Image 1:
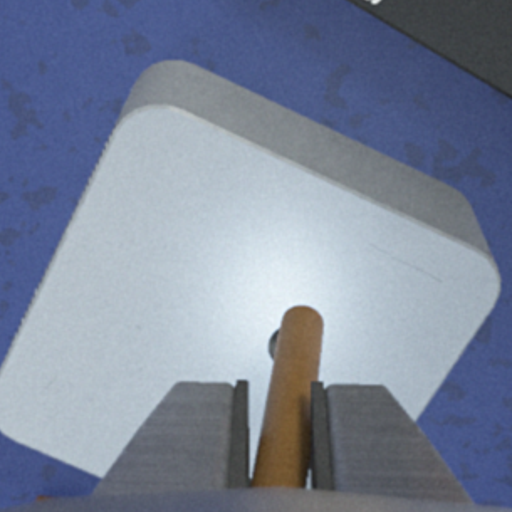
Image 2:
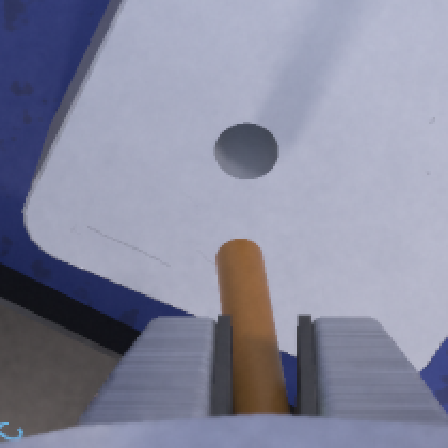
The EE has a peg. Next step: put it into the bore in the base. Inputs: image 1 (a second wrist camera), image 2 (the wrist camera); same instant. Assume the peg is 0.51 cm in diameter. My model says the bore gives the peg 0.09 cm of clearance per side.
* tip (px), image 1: (302, 324)
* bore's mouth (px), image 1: (294, 347)
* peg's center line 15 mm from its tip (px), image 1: (291, 401)
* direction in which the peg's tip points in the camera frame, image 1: [0.16, -0.30, 0.94]
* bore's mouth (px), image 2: (246, 151)
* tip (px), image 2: (239, 258)
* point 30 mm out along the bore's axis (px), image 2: (242, 316)
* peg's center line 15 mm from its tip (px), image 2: (252, 349)
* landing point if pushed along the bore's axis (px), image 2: (240, 218)
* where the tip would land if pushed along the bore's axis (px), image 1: (300, 288)
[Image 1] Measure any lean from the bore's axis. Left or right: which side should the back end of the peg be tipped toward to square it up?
Right
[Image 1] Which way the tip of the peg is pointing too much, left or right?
It points too much to the right.
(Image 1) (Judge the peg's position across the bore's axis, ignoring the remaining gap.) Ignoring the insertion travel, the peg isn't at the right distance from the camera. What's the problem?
It's too close to the camera.
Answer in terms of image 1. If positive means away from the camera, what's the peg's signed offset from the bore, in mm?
-8.4 mm
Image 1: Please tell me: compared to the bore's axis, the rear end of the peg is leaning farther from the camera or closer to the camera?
closer
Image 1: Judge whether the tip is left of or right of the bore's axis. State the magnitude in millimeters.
1.0 mm right
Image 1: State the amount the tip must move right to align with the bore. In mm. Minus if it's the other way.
-1.0
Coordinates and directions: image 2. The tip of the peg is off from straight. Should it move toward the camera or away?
away
